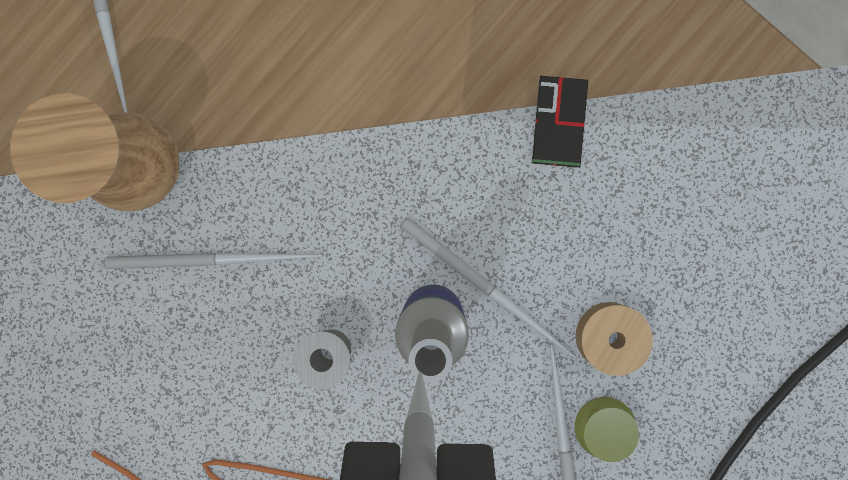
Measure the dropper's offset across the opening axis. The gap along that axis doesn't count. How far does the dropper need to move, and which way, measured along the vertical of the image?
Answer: 1.3 mm toward the bottom
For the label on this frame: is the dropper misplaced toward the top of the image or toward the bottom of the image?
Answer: Top
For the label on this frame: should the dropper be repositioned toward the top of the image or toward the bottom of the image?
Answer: Bottom
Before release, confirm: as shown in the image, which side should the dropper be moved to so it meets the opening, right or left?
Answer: Right
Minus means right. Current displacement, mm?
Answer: 2.4 mm
